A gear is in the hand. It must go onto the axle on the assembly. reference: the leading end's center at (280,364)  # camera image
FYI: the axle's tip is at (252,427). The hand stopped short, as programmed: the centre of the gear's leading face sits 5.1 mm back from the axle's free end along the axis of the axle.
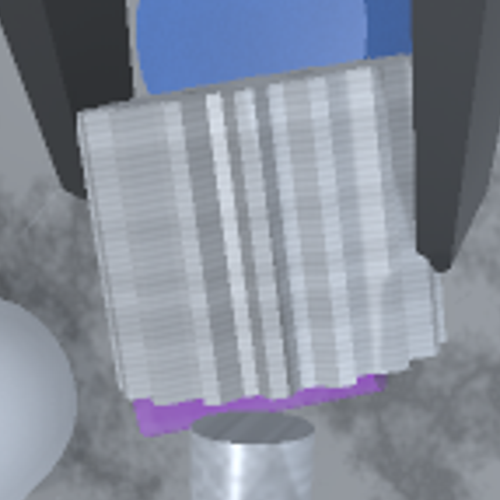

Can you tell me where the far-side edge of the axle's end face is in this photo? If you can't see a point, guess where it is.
(253,410)

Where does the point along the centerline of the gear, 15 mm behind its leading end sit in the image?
(258,185)

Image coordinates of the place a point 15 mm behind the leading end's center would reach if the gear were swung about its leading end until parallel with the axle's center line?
(287,184)

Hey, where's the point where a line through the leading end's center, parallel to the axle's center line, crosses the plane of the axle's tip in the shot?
(278,422)

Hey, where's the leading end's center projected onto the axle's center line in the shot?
(254,369)

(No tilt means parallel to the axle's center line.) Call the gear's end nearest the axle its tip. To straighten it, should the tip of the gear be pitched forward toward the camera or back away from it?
The tip should be pitched back away from the camera.

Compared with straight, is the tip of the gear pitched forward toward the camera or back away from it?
The tip is pitched forward toward the camera.

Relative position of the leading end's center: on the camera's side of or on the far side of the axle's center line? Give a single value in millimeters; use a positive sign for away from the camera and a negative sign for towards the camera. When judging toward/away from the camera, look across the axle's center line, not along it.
+1.8

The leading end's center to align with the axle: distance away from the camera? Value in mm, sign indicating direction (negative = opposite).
-1.8

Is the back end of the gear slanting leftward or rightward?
It slants leftward.
